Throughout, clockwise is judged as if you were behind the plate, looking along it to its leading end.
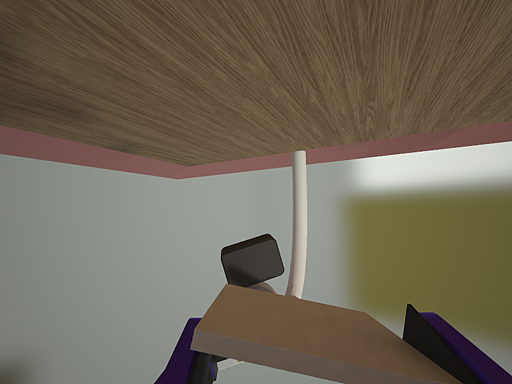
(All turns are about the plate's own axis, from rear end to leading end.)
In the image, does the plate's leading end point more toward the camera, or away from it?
Away

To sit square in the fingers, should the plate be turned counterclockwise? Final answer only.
Yes
